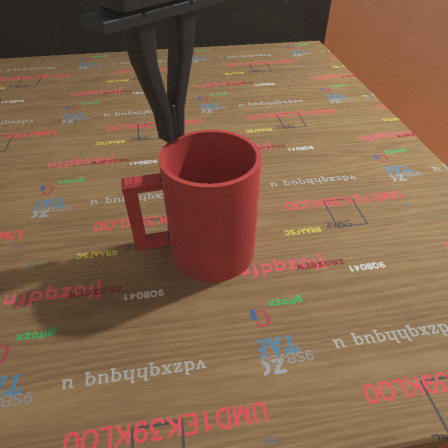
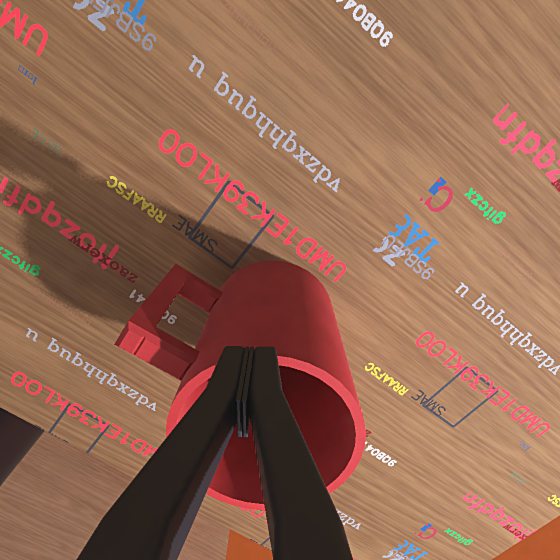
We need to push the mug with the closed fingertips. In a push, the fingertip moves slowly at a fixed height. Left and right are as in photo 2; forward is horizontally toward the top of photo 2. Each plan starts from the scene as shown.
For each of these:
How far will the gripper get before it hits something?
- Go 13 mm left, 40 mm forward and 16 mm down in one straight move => All the way
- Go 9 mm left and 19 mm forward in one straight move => All the way
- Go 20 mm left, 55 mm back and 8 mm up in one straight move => All the way
